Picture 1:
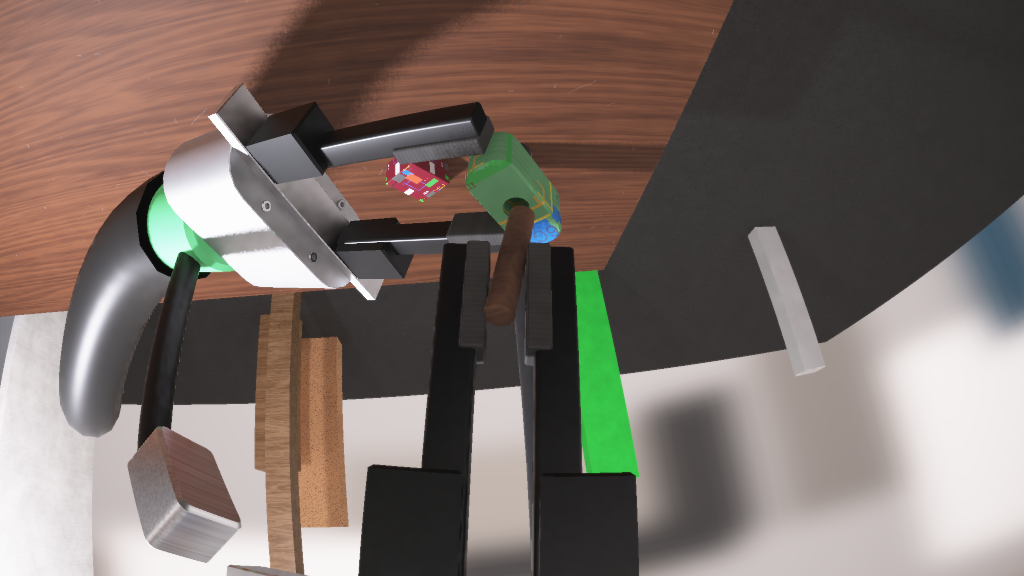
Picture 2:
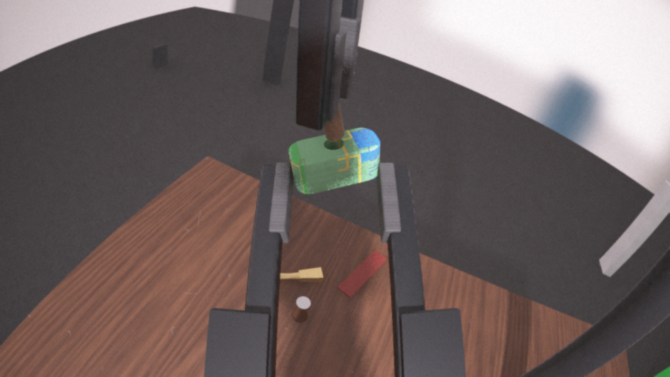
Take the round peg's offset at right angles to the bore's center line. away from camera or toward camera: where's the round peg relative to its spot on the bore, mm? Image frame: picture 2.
away from camera, 1.8 mm

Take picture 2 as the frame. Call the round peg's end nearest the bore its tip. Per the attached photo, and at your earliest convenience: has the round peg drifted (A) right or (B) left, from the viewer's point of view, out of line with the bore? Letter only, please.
A

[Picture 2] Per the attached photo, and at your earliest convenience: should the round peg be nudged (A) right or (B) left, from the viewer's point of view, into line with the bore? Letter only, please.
B

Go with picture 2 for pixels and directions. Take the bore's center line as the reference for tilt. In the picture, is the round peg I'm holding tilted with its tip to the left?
No

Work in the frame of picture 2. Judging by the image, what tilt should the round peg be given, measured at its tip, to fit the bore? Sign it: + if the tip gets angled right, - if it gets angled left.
-6°

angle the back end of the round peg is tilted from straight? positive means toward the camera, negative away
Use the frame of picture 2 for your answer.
+6°

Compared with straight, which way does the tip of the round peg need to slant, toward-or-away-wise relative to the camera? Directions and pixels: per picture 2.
Toward the camera

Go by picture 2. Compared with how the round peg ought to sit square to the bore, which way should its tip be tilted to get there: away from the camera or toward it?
Toward it
